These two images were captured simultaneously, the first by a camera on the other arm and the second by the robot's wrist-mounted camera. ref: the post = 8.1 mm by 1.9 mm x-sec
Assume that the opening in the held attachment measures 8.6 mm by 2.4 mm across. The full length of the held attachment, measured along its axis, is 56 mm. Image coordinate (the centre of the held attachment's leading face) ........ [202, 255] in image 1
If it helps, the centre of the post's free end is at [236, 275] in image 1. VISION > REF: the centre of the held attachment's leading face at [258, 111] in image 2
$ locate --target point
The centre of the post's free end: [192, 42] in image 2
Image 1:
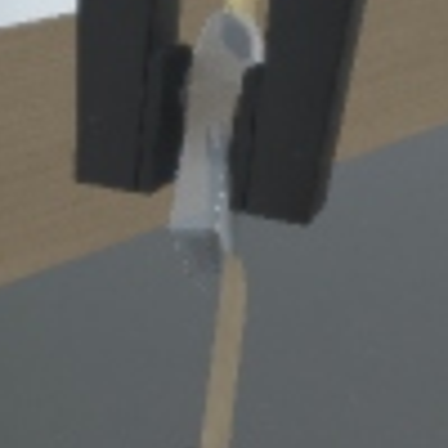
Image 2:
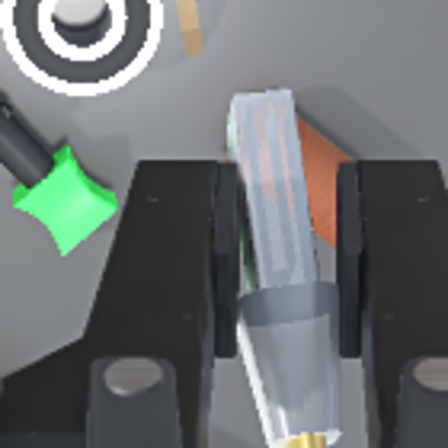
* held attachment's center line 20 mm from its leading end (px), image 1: [222, 127]
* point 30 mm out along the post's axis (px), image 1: [259, 87]
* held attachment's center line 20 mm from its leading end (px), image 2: [283, 292]
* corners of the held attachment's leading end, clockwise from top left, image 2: [232, 92], [292, 86], [282, 128], [225, 134]
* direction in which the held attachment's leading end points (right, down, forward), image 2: [-0.14, -0.95, 0.30]
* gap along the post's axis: 7 mm
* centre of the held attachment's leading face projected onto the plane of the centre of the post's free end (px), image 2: [248, 52]
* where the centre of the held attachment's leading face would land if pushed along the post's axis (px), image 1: [196, 298]

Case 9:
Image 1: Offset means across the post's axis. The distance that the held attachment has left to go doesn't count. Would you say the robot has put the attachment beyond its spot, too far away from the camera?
Yes

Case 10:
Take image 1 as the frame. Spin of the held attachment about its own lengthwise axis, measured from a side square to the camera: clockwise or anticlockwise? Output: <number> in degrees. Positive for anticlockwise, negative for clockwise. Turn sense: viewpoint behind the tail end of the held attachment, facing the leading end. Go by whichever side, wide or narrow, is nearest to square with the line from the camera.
-17

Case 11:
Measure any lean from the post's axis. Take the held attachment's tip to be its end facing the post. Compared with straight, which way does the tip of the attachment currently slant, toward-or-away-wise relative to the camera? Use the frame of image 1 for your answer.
Away from the camera

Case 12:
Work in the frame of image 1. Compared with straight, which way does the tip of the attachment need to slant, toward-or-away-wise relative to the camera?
Toward the camera

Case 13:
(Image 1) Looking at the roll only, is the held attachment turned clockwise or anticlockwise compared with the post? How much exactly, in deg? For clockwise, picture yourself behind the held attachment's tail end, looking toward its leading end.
clockwise, 6°

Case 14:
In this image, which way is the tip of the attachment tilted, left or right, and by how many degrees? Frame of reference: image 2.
Right, 2 degrees

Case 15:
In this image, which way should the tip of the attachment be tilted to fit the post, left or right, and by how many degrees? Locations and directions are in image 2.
Left, 2 degrees

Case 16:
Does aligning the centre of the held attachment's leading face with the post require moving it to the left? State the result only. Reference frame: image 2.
yes

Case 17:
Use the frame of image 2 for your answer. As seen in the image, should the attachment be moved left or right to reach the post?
Left
